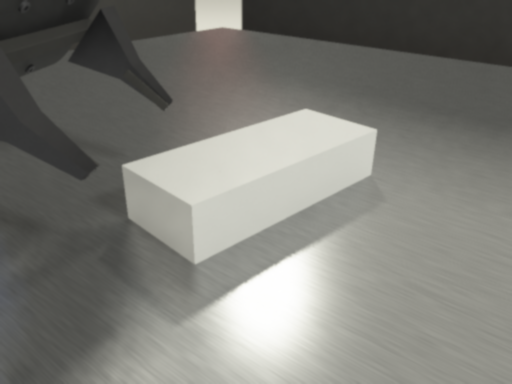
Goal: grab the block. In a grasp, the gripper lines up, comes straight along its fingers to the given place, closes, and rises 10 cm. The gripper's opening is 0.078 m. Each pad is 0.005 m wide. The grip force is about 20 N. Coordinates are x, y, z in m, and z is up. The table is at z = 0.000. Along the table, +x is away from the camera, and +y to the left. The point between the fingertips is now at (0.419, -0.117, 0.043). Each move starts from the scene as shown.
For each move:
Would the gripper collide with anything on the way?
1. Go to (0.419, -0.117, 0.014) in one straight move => No
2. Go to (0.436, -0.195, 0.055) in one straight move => No
